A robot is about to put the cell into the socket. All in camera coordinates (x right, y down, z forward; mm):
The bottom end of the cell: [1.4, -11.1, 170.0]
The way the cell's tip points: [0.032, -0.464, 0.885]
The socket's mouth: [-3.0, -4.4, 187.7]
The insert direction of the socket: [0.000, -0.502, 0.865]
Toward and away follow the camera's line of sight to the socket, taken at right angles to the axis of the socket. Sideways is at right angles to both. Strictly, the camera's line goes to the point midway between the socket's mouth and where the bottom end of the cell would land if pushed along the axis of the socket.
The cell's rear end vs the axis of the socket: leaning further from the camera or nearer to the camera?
Nearer
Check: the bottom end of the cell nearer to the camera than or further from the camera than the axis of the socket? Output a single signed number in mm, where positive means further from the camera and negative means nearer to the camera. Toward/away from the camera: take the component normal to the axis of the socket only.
-15
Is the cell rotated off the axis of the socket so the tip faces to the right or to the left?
Right
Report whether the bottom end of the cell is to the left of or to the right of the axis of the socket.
Right
